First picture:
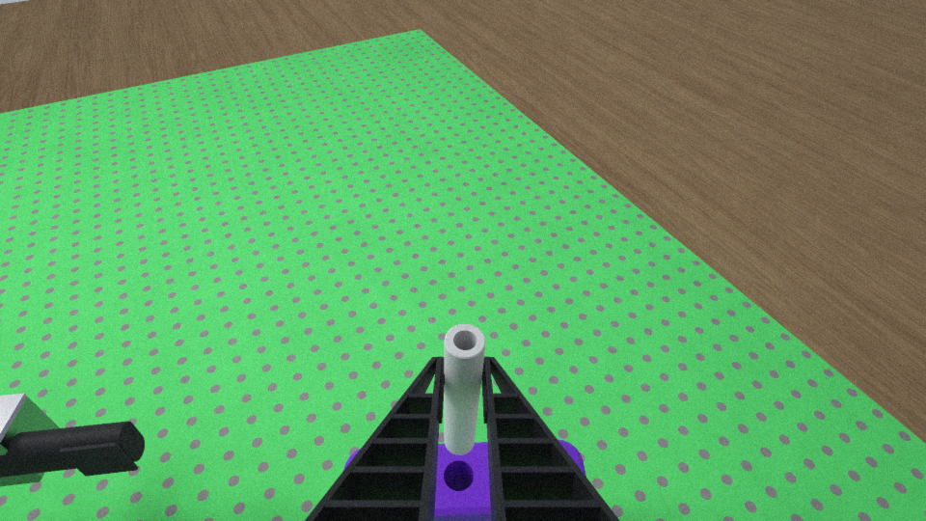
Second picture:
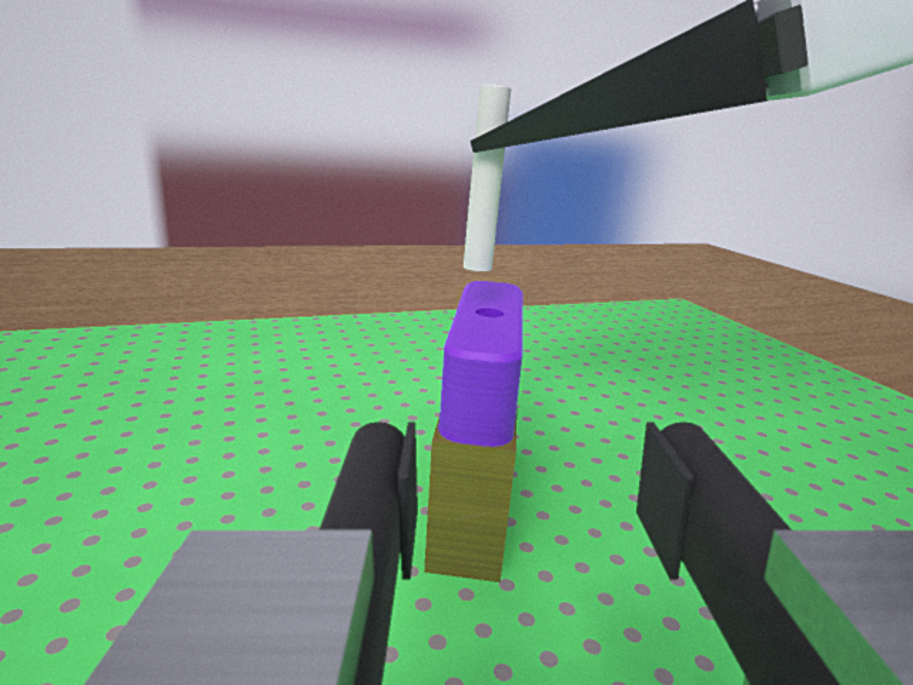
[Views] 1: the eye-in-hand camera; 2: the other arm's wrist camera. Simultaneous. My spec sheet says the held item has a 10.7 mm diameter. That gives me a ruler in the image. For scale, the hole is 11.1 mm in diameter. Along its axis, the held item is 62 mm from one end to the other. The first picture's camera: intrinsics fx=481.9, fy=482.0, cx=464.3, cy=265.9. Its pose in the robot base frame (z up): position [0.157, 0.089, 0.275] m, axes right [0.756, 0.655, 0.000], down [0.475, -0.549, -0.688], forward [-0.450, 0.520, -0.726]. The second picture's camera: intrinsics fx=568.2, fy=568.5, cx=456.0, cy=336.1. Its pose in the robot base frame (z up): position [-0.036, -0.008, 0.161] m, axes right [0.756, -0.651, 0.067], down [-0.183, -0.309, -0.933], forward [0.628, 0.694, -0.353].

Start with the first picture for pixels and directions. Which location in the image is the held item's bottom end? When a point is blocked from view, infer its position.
(459, 440)
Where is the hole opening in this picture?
(458, 475)
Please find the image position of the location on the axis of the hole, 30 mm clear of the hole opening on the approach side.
(457, 440)
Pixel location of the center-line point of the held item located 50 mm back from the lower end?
(463, 365)
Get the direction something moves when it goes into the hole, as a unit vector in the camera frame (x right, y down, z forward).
[0.00, 0.69, 0.73]
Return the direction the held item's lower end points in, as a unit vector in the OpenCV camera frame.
[-0.03, 0.68, 0.74]
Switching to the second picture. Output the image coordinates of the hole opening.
(489, 312)
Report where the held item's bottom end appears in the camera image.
(477, 267)
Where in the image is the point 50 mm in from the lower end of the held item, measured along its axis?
(491, 125)
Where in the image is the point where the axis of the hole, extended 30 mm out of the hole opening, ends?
(496, 234)
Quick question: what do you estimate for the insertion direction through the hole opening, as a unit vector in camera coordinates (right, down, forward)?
[-0.07, 0.93, 0.35]
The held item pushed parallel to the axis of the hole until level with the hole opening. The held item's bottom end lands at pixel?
(474, 310)
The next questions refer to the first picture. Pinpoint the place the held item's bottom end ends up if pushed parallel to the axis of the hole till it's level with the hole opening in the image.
(459, 459)
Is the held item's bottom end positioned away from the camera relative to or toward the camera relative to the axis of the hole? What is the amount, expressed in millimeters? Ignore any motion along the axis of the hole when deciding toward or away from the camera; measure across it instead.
Away, 6 mm
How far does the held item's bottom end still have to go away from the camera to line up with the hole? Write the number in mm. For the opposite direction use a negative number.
-6
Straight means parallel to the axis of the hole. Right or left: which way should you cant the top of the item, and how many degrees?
Left, 2 degrees
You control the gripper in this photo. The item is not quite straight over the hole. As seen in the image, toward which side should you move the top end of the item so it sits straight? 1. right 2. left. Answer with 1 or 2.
2
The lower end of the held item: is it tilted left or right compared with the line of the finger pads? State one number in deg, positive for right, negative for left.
-2
